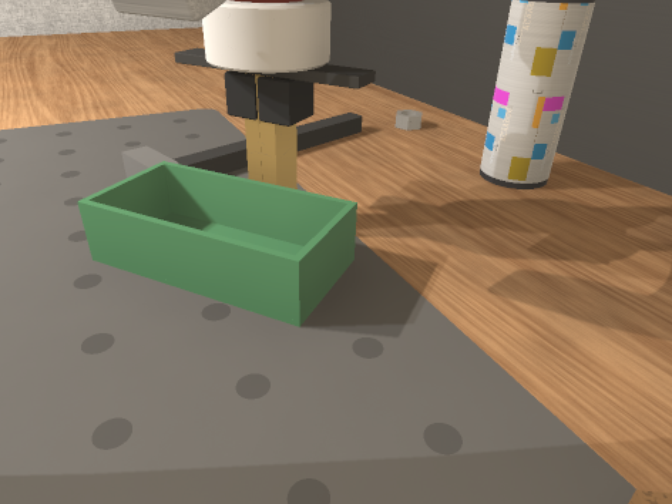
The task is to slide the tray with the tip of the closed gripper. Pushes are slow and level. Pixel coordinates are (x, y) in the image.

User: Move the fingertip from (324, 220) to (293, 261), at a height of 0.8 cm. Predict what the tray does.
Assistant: It slides, and turns clockwise by about 25° (seen from above).

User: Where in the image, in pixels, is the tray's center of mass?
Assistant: (222, 239)

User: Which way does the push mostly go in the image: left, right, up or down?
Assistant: down
